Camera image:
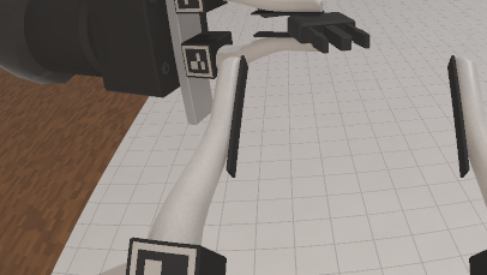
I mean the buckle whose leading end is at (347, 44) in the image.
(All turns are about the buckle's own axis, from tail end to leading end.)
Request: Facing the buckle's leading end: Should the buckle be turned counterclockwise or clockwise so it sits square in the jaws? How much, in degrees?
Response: Counterclockwise, 4 deg

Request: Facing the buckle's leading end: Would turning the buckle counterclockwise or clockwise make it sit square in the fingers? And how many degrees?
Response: Counterclockwise, 4 deg

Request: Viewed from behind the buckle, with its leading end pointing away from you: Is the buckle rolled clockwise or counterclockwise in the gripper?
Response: Counterclockwise
